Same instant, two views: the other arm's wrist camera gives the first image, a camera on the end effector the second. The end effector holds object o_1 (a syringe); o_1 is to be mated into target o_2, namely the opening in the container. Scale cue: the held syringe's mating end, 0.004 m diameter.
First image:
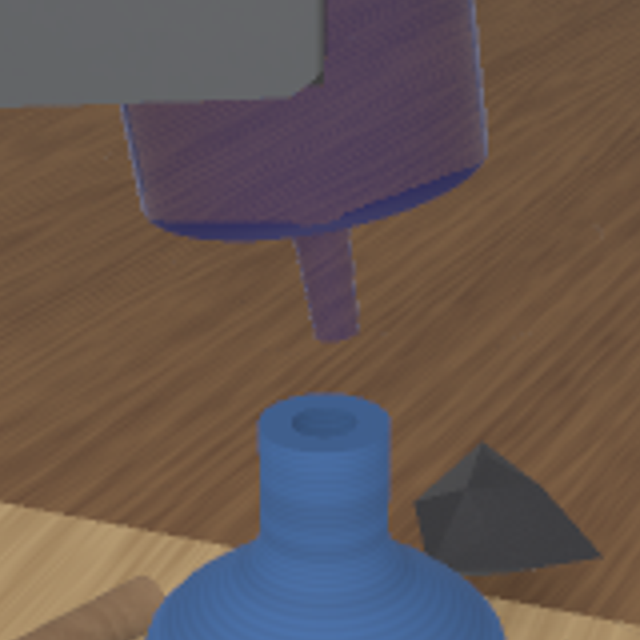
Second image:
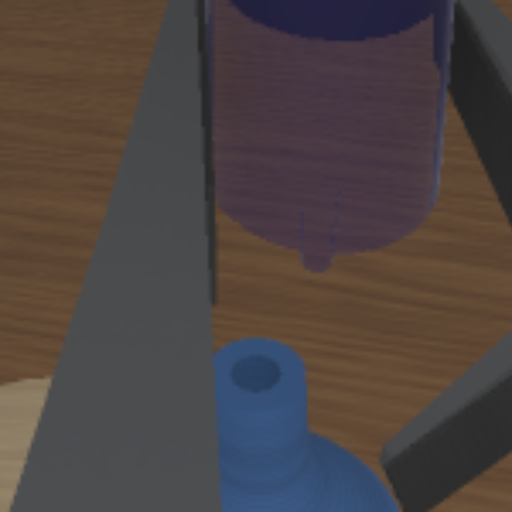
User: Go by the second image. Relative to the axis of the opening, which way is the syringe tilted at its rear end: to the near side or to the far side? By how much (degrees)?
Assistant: 8° to the near side

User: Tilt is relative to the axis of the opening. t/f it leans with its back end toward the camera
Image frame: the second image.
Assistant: true

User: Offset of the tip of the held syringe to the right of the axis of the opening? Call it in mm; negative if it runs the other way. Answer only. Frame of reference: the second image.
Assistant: 7

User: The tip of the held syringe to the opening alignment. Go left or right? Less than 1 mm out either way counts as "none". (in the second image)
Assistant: Left

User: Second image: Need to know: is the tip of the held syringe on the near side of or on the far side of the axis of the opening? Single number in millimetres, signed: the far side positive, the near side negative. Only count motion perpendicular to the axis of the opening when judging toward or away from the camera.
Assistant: 3

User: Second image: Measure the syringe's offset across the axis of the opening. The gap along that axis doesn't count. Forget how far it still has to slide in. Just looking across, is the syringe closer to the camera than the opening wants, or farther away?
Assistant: farther away

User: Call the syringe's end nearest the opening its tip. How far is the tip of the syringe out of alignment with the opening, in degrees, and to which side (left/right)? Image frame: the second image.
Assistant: 3 degrees, left

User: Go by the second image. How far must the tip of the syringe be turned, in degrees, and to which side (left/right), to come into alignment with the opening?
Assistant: 3 degrees, right
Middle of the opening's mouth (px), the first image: (324, 422)
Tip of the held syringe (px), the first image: (336, 332)
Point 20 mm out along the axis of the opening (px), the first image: (324, 173)
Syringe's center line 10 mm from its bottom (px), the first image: (316, 198)
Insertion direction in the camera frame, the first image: [0.05, 0.86, 0.50]
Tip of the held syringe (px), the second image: (316, 261)
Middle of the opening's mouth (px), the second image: (255, 373)
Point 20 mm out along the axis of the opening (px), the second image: (246, 200)
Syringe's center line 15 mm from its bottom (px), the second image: (321, 142)
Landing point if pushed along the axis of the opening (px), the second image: (320, 352)
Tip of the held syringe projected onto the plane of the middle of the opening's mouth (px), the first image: (336, 466)
